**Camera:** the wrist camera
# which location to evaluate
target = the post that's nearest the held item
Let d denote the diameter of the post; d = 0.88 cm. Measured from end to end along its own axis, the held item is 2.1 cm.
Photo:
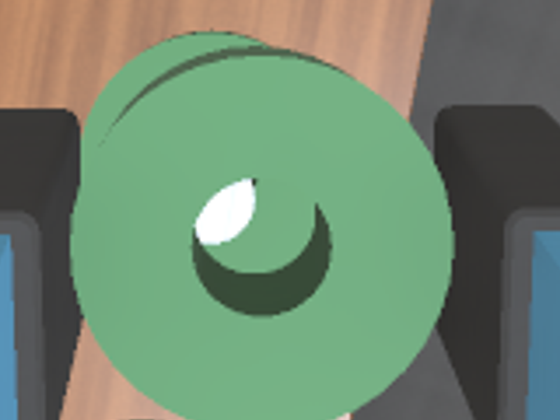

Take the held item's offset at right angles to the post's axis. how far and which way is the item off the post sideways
4.2 mm right

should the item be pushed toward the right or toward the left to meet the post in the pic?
toward the left

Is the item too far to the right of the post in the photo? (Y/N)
Y
